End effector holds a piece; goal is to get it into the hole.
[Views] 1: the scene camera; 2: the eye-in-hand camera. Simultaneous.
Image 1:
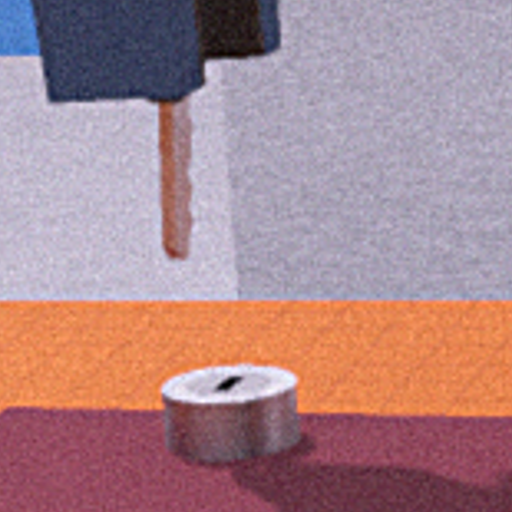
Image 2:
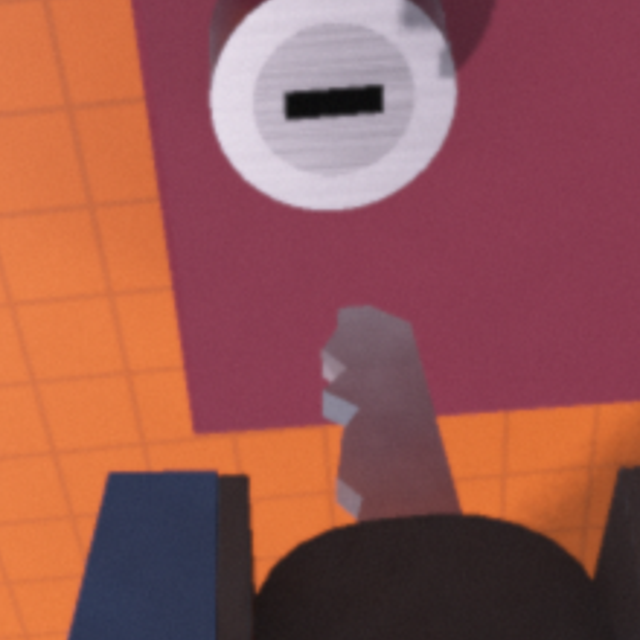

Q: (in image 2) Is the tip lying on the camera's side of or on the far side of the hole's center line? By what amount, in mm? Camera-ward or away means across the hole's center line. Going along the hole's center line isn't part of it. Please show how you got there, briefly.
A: Image 2: tip at [353, 319], hole at [333, 102]
Image 1: tip at [179, 257], hole at [228, 384]
Let g be the gap along the axis, d the offset away from image 2's camera, and s the offset to the right in image 2
s ≈ -0.4 mm
In image 2 it looks 17.2 mm out along the axis: 0.52 g + 0.85 d = 17.2
In image 1 it looks 21.7 mm out along the axis: 0.96 g + 0.07 d - 0.26 s = 21.7
Solving: g = 22.0 mm, d = 6.8 mm
Final answer: Far side, 6.8 mm
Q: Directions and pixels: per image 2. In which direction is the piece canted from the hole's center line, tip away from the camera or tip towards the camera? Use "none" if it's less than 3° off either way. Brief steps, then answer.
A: If it were straight, the piece would be seen about 39° from end-on
It's seen about 35° from end-on
Its back end leans 39 - 35 = 4° towards the camera, so its tip points away from the camera
Final answer: Away
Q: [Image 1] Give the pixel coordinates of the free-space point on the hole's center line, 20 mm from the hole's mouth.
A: [219, 268]
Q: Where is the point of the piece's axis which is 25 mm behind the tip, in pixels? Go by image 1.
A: [175, 112]
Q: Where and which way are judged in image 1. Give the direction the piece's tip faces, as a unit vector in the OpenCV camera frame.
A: [0.08, 0.92, 0.38]
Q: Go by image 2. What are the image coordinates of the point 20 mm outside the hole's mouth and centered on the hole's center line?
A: [349, 238]
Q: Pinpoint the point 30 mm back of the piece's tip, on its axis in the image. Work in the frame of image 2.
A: [409, 556]
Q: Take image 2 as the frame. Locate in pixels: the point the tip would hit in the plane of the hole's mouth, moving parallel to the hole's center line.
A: [337, 170]
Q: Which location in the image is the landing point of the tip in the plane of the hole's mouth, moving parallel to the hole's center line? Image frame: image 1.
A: [189, 383]
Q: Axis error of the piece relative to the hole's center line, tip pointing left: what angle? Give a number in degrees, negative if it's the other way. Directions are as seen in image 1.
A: +3
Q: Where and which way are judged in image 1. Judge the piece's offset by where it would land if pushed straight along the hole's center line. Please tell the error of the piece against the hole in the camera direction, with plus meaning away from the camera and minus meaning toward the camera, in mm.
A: +2.2 mm
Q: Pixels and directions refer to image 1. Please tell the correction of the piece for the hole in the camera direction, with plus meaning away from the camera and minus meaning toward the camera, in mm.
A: -2.2 mm
